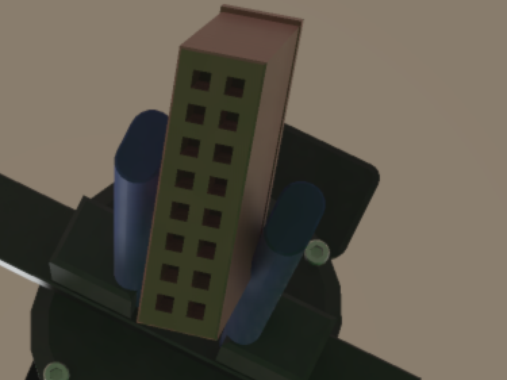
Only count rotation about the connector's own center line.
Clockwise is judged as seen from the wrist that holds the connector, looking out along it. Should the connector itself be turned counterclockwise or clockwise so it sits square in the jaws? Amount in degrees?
14° counterclockwise
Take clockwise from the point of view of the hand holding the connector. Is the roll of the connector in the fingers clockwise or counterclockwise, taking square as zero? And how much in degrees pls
14° clockwise
